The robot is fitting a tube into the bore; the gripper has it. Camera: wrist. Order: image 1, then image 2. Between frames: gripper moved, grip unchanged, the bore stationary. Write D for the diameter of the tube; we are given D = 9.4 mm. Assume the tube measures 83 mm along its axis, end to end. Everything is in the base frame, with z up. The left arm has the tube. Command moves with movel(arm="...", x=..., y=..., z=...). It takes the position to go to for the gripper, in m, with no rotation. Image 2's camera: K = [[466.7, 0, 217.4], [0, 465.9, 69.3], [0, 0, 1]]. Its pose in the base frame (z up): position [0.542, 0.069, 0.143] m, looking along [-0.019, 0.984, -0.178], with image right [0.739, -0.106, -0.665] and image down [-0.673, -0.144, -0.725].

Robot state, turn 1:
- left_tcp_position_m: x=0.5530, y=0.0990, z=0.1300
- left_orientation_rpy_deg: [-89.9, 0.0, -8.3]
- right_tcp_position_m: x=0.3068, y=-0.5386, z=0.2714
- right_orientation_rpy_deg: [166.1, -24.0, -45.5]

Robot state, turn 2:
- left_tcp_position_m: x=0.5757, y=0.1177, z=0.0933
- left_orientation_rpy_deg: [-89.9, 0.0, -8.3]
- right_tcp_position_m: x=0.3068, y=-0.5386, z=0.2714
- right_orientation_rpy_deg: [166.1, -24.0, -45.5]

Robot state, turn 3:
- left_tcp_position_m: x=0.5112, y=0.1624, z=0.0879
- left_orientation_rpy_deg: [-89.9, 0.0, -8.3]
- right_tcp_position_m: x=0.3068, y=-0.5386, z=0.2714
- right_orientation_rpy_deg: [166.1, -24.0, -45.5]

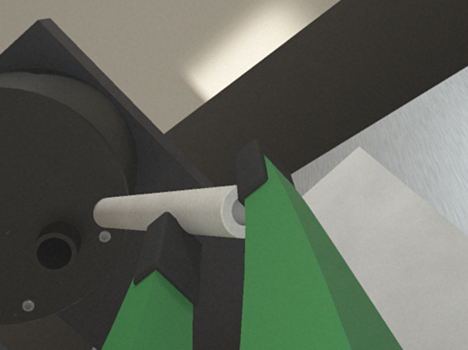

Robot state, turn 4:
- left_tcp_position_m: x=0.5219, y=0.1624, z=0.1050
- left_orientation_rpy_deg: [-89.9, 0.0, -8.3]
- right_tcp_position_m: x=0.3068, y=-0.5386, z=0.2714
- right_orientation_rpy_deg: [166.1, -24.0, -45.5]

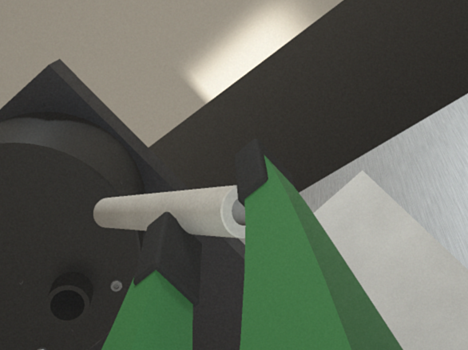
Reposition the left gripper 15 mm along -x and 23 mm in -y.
movel(arm="left", x=0.5069, y=0.1394, z=0.1050)
